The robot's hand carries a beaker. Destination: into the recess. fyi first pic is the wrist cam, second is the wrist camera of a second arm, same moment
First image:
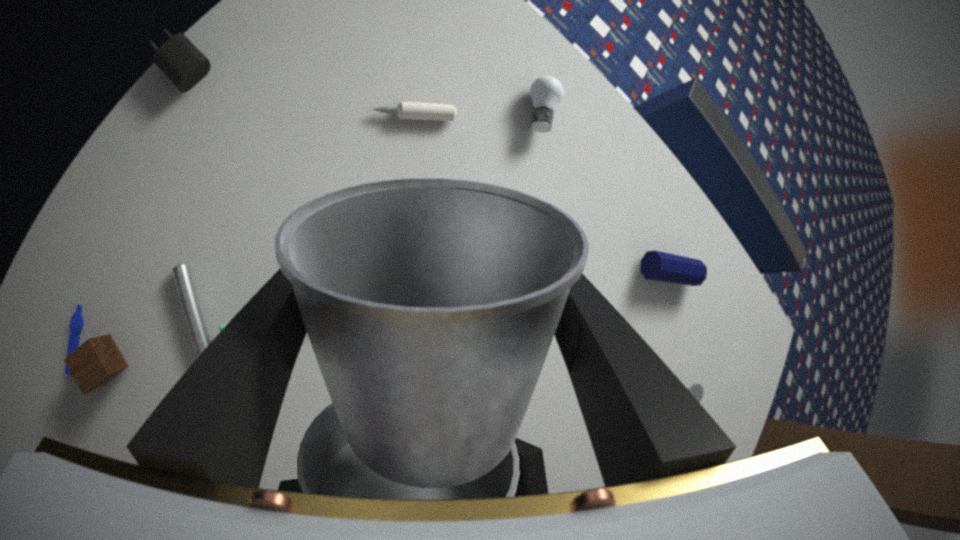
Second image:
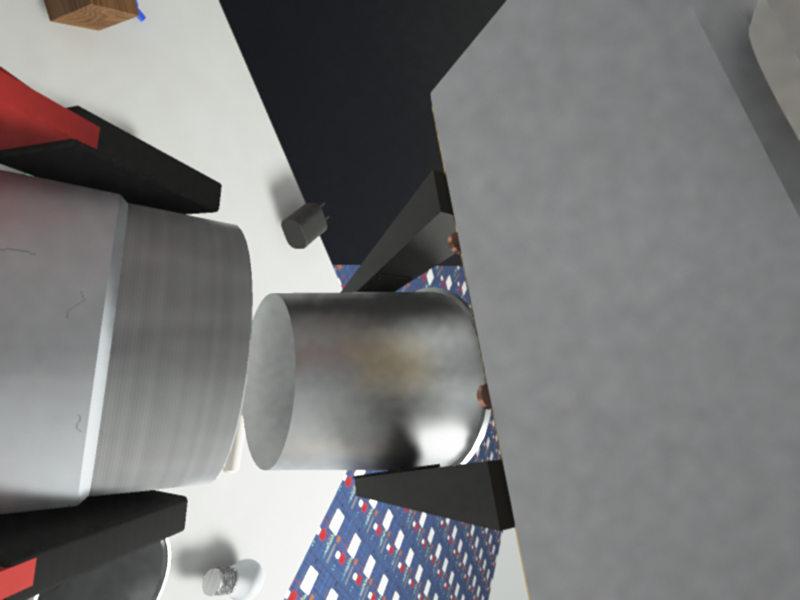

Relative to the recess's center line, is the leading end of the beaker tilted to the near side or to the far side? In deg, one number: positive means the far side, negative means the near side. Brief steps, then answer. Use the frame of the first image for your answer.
If it were straight, the beaker would be seen about 42° from end-on
It's seen about 41° from end-on
Its rear end leans 42 - 41 = 1° to the near side, so its leading end points to the far side
Answer: 1
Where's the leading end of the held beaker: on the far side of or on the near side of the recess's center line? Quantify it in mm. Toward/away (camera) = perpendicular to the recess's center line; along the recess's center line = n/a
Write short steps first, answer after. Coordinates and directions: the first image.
The first image: leading end at [430, 415], recess at [407, 454]
The second image: leading end at [264, 378], recess at [216, 349]
Let g be the gap along the axis, d the offset away from the first image's camera, and s the offset to the right in the first image
s ≈ 6.7 mm
In the first image it looks 10.8 mm out along the axis: 0.6 g + 0.8 d - 0.04 s = 10.8
In the second image it looks 13.2 mm out along the axis: 0.98 g - 0.19 d + 0.05 s = 13.2
Solving: g = 13.8 mm, d = 3.5 mm
Answer: 3.5 mm to the far side
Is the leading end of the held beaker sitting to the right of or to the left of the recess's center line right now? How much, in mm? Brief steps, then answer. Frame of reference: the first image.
Leading end at [430, 415], recess at [407, 454]
Gap along the axis ≈ 13.8 mm
Pushed straight in, it lands at [430, 445]
Its miss has a component of 23.0 px right
Scale that way ≈ 3.42 px/mm
Offset = 23.0 / 3.42 = 6.7 mm
Answer: 6.7 mm right
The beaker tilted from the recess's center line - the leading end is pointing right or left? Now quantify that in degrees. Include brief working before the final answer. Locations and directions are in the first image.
Leading end at [430, 415]
50 mm back along its center line: [431, 250]
If it were straight, that would be at [437, 248]
The difference has a component of 5.4 px left
At about 4.84 px/mm, that's 5.4 / 4.84 = 1.1 mm
Its rear end leans asin(1.1 / 50) = 1° that way, so its leading end points right
Answer: 1 degree right
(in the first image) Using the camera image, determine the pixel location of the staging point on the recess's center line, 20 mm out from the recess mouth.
[405, 408]
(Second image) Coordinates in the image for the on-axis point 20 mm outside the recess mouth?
[290, 353]
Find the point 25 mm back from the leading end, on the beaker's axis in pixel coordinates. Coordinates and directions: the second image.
[346, 378]
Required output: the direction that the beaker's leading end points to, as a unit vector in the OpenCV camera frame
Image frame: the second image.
[-0.84, -0.09, -0.54]
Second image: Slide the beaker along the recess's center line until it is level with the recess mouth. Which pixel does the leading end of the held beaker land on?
[211, 377]
